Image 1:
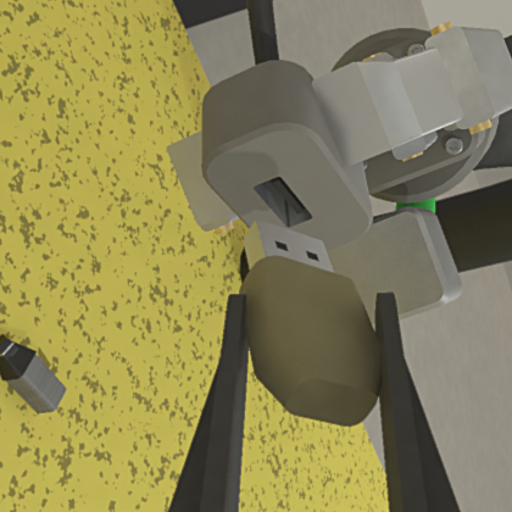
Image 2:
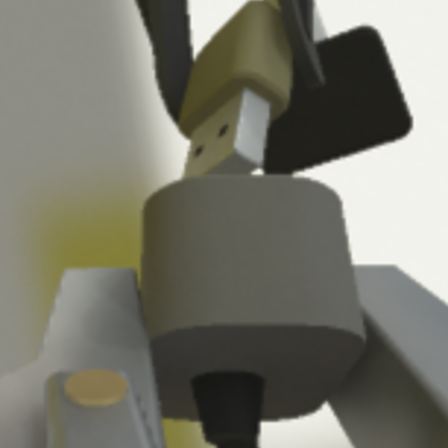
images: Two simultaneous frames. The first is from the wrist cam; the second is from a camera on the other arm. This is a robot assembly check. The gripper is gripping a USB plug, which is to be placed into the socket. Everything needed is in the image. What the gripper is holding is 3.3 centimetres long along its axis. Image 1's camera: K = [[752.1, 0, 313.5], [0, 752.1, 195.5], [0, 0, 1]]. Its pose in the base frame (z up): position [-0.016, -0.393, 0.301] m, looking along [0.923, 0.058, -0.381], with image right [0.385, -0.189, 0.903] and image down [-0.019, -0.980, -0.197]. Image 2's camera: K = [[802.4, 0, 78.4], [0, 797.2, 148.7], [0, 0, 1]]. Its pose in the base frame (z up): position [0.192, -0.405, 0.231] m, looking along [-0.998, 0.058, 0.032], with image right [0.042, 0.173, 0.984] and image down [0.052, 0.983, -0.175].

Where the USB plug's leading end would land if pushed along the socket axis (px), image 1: (278, 185)
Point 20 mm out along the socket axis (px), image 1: (293, 302)
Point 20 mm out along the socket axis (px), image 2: (206, 107)
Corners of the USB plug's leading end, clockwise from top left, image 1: (255, 217), (323, 240), (309, 261), (242, 240)
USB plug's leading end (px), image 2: (218, 180)
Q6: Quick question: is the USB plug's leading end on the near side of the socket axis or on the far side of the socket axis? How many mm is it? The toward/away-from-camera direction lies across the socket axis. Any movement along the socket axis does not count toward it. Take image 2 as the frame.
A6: 4.6 mm to the far side
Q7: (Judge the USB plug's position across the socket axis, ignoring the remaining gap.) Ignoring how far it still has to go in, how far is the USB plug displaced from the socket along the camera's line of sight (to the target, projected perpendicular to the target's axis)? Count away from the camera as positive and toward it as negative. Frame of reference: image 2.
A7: +4.6 mm
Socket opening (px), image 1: (283, 203)
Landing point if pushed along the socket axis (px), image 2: (224, 262)
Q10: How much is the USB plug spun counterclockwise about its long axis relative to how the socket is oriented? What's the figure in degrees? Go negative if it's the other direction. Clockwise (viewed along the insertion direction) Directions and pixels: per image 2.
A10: 32
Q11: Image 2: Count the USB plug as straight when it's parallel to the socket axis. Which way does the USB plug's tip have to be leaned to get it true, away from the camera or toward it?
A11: Away
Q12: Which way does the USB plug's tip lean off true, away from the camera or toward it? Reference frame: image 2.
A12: Toward
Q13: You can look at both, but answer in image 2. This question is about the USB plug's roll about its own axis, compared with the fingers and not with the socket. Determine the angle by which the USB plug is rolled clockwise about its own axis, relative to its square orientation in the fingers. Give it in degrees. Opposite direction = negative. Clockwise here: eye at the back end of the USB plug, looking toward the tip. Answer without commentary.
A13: 30
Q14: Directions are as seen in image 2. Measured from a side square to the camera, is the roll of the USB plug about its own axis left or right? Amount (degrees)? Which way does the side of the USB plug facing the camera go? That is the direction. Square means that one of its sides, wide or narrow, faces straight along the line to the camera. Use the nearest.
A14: 31° right
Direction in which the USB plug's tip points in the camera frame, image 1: [-0.21, -0.53, 0.82]
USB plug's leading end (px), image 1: (283, 240)
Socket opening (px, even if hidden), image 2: (217, 245)
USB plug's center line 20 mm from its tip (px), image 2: (237, 80)
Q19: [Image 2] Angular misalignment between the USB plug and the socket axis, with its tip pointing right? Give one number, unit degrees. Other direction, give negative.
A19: -11
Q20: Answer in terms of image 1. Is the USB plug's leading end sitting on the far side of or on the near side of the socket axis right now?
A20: Near side
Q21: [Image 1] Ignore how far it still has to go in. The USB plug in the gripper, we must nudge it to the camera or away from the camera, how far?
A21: Away from the camera, 4.7 mm.
